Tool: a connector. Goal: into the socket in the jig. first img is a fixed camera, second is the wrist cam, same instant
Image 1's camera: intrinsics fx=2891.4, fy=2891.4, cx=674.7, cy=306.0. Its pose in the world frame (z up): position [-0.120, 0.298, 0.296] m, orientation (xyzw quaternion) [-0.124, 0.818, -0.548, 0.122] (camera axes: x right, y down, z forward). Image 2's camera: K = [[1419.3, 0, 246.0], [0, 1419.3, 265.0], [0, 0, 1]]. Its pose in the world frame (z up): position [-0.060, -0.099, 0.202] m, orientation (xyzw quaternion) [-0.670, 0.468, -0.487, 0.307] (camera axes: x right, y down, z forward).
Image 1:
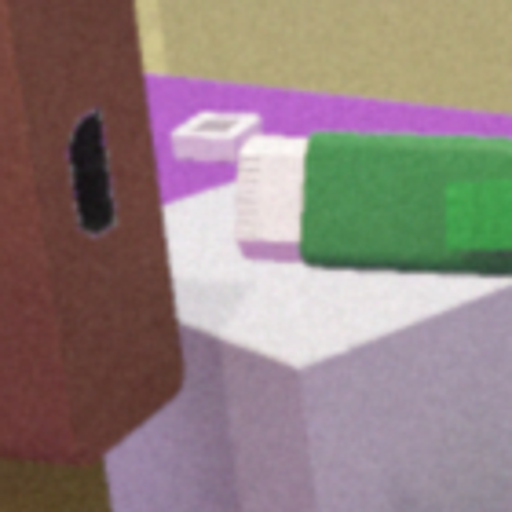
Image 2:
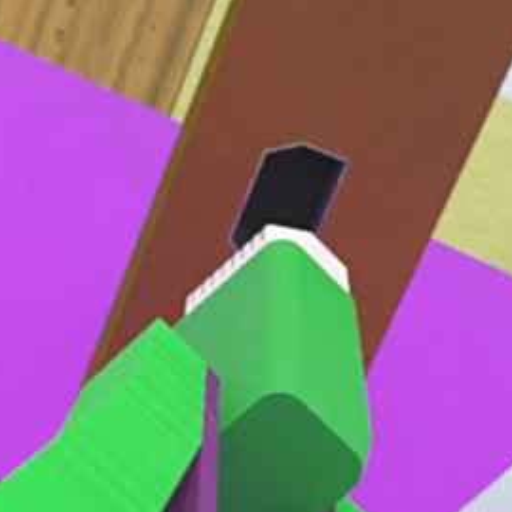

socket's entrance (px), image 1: [90, 176]
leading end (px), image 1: [249, 198]
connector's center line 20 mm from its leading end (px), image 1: [359, 202]
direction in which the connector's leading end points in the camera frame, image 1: [-0.96, -0.04, 0.27]
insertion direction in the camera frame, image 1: [-0.94, -0.07, 0.34]
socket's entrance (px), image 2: [283, 210]
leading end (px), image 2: [257, 290]
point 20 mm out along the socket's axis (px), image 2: [274, 252]
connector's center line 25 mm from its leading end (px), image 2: [254, 371]
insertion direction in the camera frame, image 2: [0.09, -0.33, 0.94]
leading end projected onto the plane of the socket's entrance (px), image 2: [274, 219]
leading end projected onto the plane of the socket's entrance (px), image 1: [89, 188]
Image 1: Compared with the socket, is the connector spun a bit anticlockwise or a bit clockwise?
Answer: clockwise
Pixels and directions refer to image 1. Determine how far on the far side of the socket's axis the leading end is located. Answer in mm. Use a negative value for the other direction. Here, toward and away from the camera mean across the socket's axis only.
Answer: -0.1
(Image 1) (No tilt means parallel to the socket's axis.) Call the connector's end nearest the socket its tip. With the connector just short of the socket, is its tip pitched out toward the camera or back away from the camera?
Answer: Out toward the camera
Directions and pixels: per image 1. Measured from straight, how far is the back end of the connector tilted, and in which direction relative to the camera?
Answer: 3.7°, away from the camera
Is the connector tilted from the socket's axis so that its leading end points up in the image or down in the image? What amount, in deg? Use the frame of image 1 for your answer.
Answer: 1.4° down
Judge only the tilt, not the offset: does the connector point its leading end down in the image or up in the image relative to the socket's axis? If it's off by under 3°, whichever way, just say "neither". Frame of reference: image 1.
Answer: neither
